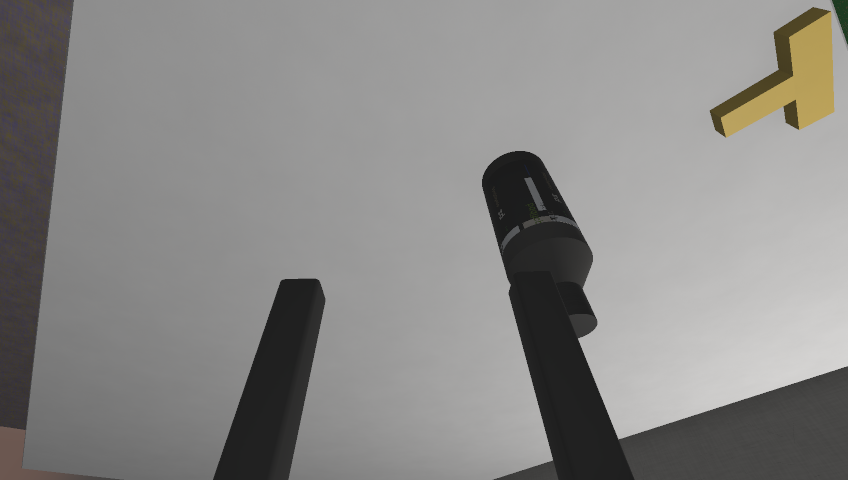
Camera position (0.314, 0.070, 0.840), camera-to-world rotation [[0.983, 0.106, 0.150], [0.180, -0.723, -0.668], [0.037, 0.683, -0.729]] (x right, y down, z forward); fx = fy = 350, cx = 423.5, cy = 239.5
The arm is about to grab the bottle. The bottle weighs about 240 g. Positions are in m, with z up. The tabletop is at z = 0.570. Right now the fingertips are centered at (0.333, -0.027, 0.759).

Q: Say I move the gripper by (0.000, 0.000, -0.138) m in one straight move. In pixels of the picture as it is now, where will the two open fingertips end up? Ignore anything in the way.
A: (360, 122) and (464, 119)

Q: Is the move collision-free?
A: Yes
